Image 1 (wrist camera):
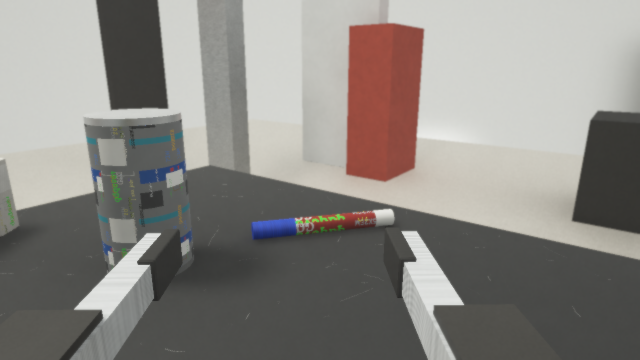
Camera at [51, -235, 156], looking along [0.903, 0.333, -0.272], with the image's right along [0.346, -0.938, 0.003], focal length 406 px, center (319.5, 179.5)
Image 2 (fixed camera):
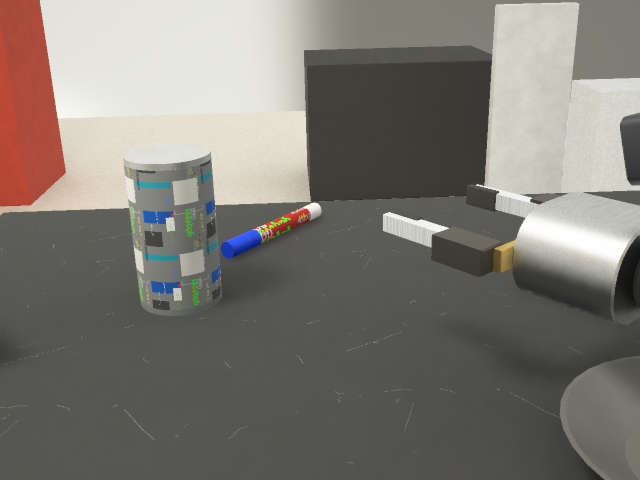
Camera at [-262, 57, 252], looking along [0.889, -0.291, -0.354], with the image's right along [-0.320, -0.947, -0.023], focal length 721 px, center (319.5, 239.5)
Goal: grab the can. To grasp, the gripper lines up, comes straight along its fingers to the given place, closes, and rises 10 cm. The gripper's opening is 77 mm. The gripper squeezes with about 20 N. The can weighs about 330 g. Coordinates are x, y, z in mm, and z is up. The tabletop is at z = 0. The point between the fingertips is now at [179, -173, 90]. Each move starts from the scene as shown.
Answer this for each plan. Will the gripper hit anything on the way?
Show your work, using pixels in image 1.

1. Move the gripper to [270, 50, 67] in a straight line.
Path of the gripper's tip: [283, 245] to [74, 183]
Height above the table: 90 mm to 67 mm
After 197 mm, a finger hits the can at [152, 198].
Answer: Yes.

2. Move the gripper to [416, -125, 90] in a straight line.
Path of the gripper's tip: [283, 245] to [344, 138]
Height above the table: 90 mm to 90 mm
Nothing is in the way.
Answer: No.

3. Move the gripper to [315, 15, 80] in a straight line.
Path of the gripper's tip: [283, 245] to [149, 159]
Height above the table: 90 mm to 80 mm
After 155 mm, a finger hits the can at [115, 166].
Answer: Yes.

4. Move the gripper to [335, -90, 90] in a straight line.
Path of the gripper's tip: [283, 245] to [271, 151]
Height above the table: 90 mm to 90 mm
Nothing is in the way.
Answer: No.

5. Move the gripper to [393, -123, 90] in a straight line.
Path of the gripper's tip: [283, 245] to [334, 142]
Height above the table: 90 mm to 90 mm
Nothing is in the way.
Answer: No.
